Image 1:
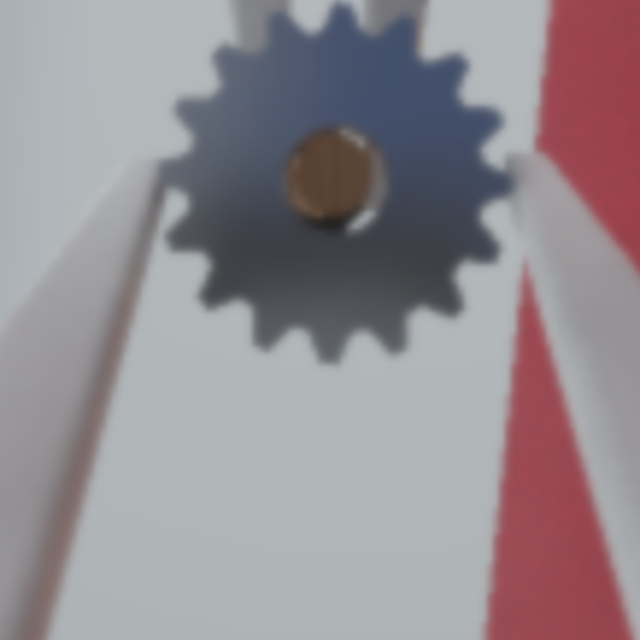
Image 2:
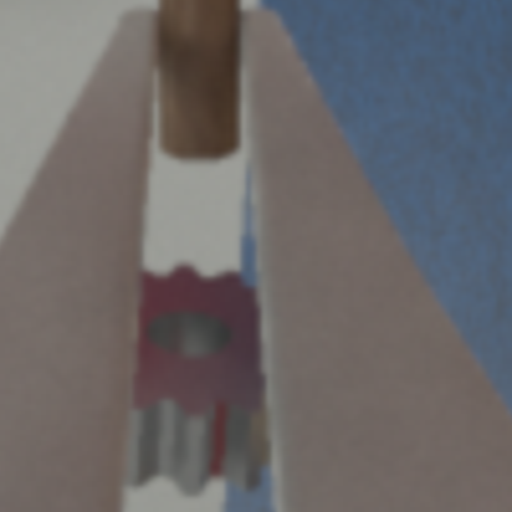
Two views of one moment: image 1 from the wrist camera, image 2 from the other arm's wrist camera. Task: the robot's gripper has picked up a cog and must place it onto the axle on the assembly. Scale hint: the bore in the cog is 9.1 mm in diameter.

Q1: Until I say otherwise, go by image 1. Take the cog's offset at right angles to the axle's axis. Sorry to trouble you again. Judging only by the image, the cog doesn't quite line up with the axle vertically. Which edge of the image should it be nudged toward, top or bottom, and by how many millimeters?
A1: Top, 1 mm
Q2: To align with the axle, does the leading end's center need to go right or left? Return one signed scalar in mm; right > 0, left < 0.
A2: 1
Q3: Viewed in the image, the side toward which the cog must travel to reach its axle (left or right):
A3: Right
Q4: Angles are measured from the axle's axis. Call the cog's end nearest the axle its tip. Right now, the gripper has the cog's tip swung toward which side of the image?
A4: Right
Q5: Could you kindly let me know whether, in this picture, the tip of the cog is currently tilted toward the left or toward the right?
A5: The tip is tilted toward the right.
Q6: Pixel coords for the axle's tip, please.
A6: (334, 173)
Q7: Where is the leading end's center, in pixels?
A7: (336, 182)
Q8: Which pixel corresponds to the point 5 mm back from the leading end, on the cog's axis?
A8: (336, 179)
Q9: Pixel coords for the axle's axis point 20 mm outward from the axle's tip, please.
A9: (346, 167)
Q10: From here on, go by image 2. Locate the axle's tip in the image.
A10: (199, 145)
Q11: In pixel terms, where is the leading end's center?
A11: (189, 332)
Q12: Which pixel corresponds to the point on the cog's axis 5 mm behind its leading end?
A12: (186, 377)
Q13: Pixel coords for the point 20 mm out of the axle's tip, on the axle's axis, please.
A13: (199, 329)
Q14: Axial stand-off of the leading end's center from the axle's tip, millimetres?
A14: 21 mm
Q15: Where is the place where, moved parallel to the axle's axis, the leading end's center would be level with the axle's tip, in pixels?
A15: (189, 140)
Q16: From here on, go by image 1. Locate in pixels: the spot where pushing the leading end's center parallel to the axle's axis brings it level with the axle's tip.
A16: (324, 187)
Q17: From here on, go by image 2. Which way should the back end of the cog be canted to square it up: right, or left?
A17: It should be canted right.
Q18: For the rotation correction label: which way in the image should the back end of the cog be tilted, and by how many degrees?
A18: Right, 3°
